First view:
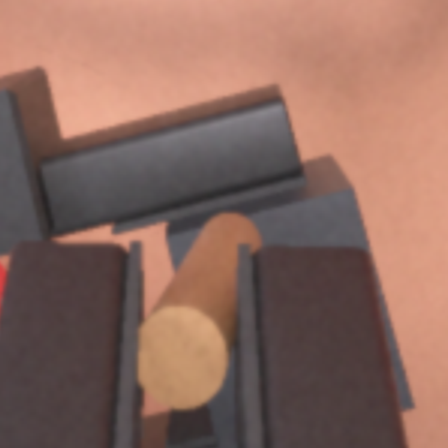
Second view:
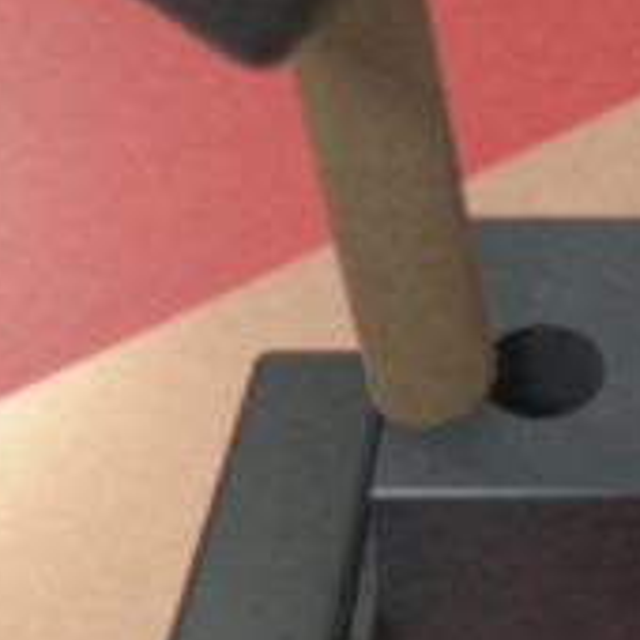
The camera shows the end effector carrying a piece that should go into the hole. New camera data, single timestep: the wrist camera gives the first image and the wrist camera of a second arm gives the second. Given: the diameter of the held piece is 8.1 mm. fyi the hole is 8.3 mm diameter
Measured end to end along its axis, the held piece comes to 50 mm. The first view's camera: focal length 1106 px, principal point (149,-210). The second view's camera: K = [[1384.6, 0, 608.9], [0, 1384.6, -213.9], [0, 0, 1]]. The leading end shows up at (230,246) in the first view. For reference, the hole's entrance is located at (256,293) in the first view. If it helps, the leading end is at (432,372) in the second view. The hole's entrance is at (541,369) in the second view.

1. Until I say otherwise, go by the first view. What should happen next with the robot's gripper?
Swing the piece's tail end 6° right and 5° away from the camera, pivoting on its leading end. Move the piece 2.3 mm right and 6.6 mm away from the camera. Then push it straight in.
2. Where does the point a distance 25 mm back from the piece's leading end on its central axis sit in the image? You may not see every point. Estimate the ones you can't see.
(210,289)
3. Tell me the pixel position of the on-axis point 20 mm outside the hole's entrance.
(266,348)
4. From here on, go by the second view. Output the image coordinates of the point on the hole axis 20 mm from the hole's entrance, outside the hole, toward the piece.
(535,104)
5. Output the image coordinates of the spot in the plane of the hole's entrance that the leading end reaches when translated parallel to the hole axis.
(433,388)
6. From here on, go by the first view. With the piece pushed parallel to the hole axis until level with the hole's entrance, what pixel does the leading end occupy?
(230,243)
